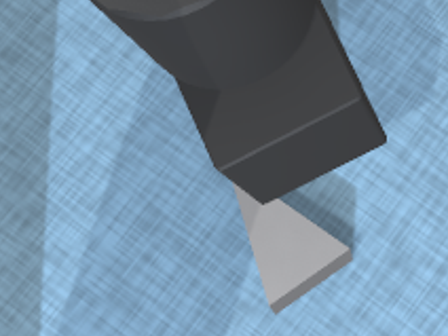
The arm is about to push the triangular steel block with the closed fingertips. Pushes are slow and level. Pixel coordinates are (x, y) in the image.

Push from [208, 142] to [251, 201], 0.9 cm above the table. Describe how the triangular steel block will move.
It slides along with almost no turn.
